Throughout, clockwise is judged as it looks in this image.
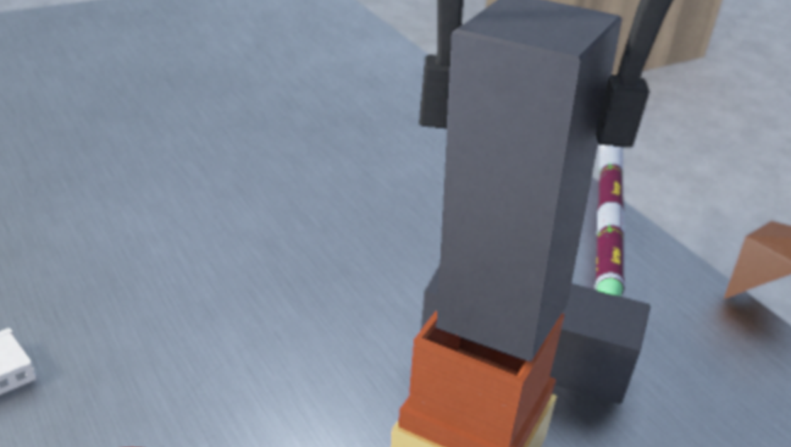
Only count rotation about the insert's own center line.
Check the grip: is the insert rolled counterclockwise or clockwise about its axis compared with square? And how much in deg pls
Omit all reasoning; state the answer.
Clockwise, 26°
